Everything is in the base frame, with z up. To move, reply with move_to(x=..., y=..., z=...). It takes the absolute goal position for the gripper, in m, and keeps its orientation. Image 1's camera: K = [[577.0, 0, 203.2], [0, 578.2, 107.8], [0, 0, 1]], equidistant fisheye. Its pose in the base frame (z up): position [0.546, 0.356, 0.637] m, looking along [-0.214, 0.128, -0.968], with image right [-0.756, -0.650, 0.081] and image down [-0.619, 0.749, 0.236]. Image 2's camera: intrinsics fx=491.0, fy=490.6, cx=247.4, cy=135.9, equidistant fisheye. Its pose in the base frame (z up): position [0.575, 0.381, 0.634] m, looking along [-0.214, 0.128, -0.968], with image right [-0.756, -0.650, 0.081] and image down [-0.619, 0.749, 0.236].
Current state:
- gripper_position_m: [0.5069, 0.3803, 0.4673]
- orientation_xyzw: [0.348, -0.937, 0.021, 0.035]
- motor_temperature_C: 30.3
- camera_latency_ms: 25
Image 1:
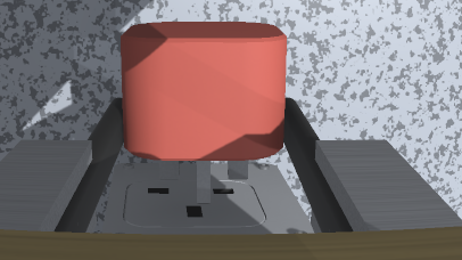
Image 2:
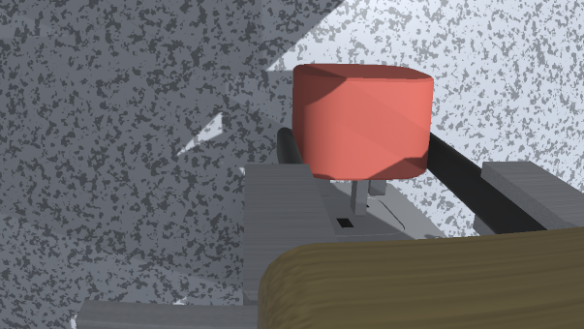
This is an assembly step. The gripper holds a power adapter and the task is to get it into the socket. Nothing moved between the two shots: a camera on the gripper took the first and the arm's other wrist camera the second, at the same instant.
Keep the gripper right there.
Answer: move_to(x=0.5069, y=0.3803, z=0.4673)
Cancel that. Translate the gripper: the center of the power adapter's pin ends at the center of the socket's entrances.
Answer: move_to(x=0.5045, y=0.3876, z=0.4602)
